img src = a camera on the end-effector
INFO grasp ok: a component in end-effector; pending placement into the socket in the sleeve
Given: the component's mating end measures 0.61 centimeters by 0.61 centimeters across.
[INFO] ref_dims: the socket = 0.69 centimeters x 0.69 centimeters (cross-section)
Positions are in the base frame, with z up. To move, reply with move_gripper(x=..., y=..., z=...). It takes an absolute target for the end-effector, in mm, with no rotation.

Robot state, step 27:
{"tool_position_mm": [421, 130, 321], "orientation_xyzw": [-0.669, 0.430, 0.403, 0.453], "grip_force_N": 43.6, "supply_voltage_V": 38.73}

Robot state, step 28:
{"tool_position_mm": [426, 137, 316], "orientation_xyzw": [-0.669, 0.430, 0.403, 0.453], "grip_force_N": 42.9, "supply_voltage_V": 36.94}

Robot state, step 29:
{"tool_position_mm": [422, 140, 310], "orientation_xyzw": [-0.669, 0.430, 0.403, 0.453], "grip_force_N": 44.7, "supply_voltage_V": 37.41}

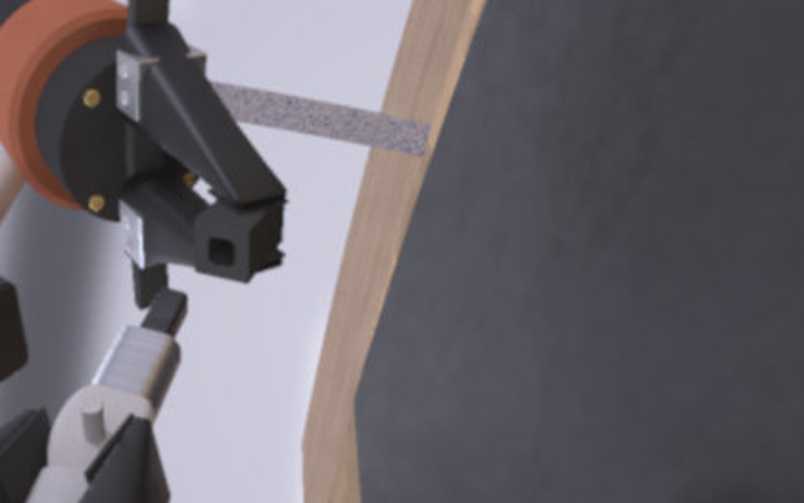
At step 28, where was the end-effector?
[426, 137, 316]
